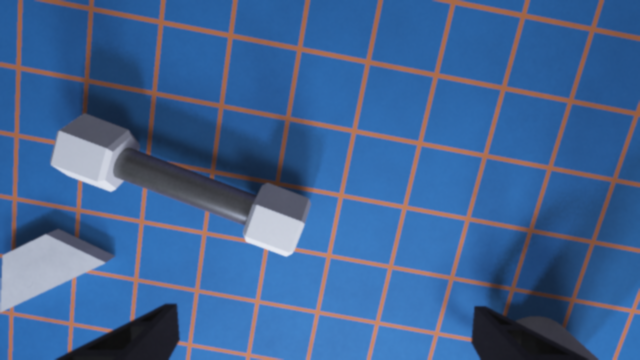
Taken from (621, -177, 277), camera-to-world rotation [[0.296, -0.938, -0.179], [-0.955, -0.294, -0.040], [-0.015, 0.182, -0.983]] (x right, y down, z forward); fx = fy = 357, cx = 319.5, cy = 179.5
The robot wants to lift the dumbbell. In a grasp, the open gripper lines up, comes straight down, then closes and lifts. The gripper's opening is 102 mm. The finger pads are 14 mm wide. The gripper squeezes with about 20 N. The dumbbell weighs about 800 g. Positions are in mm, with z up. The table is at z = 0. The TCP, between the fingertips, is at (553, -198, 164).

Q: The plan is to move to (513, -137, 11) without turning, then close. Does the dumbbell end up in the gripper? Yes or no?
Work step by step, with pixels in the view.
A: Open fingertips: (169, 232) and (299, 233)
Their height above the table: 11 mm
Way in: a finger hits the dumbbell at (296, 237).
Answer: No

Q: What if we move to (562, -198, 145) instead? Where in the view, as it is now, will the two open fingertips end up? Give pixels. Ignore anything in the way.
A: (203, 273) and (461, 275)

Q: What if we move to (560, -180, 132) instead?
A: (171, 253) and (408, 255)

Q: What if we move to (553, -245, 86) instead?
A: (314, 266) and (494, 267)

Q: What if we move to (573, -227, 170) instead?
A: (270, 303) and (588, 305)

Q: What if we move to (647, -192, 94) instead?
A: (265, 71) and (473, 70)

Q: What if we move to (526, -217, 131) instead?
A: (233, 342) and (458, 344)
